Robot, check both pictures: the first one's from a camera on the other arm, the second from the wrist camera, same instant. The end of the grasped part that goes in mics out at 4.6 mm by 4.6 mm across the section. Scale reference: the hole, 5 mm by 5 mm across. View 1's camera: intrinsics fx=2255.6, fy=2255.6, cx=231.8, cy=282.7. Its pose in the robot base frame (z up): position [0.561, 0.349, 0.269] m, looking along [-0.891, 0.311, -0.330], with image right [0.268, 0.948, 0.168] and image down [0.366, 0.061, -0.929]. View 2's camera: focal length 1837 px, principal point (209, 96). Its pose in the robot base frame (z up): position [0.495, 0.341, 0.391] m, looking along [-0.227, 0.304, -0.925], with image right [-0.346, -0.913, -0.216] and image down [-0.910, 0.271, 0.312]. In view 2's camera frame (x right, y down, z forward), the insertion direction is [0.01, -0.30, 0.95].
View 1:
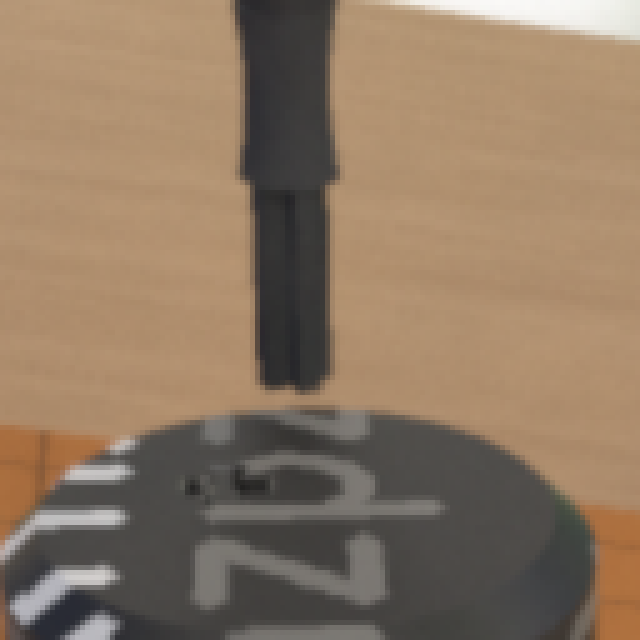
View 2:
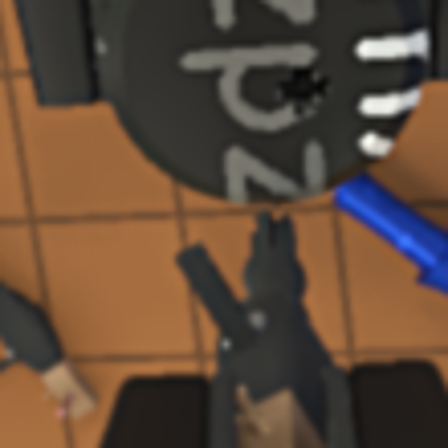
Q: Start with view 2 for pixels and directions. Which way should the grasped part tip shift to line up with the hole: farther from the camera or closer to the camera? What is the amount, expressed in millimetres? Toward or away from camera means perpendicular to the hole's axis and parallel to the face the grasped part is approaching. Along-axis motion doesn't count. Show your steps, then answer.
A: View 2: tip at (272, 228), hole at (303, 90)
View 1: tip at (294, 381), hole at (226, 484)
Let g be the gap along the axis, d the offset away from view 2's camera, and s the offset to the right in view 2
s ≈ -4.6 mm
In view 2 it looks 13.9 mm out along the axis: 0.3 g + 0.95 d + 0.04 s = 13.9
In view 1 it looks 6.3 mm out along the axis: 0.91 g + 0.42 d = 6.3
Solving: g = 0.1 mm, d = 14.8 mm
Answer: closer, 14.8 mm
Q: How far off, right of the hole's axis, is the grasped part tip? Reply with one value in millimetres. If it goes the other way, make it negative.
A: -4.6
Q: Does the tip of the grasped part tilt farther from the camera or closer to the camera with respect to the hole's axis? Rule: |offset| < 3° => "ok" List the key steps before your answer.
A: If it were straight, the grasped part would be seen about 22° from end-on
It's seen about 21° from end-on
Its back end leans 22 - 21 = 1° closer to the camera, so its tip points farther from the camera
Answer: ok
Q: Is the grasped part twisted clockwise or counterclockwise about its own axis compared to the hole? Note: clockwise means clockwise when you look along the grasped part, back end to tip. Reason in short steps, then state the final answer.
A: Across its tip, its midline runs from (253, 239) to (291, 218)
Matched to the hole, that would run from (250, 230) to (294, 227)
So it's rolled about 26° counterclockwise
Answer: counterclockwise
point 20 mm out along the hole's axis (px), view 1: (211, 151)
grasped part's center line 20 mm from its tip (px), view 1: (286, 78)
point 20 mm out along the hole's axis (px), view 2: (312, 155)
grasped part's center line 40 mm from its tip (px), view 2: (280, 397)
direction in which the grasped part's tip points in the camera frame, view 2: [0.02, -0.28, 0.96]
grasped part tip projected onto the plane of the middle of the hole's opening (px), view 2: (272, 228)
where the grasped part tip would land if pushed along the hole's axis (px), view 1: (294, 384)
